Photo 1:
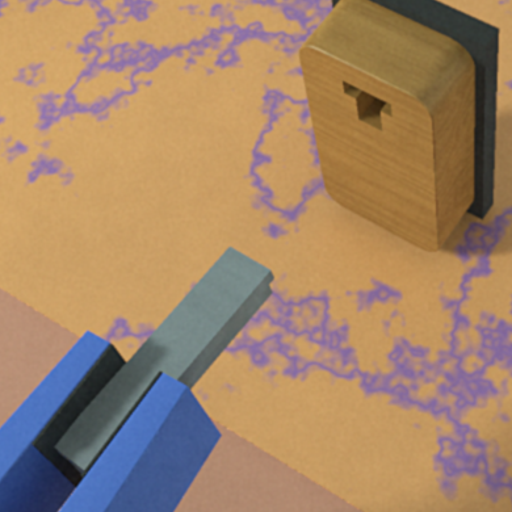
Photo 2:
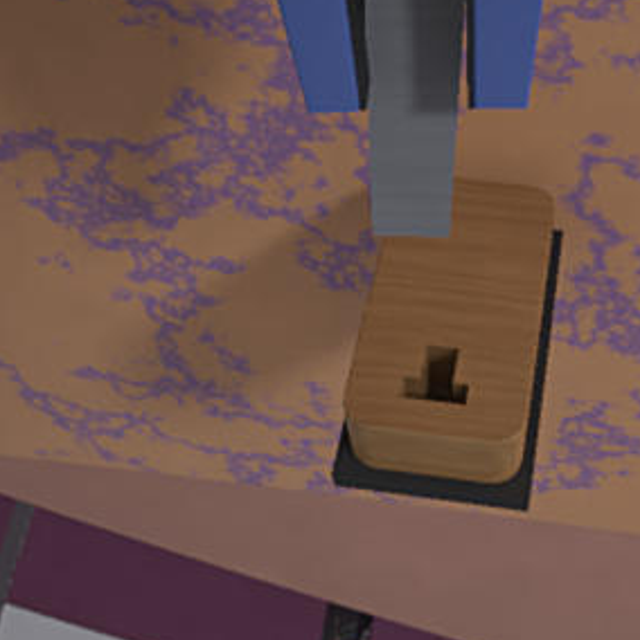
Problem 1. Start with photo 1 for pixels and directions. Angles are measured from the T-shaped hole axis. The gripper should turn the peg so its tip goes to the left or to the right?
So the tip goes to the left.
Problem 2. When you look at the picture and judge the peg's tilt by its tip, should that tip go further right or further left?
The tip should go further left.
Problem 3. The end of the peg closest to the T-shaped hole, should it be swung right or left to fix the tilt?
It should be swung left.
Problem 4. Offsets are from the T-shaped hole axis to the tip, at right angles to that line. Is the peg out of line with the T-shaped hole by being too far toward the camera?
Yes
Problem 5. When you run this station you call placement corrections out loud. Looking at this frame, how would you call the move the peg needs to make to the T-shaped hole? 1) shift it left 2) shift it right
1
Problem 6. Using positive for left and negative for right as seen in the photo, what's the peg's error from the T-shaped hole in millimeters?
-3 mm
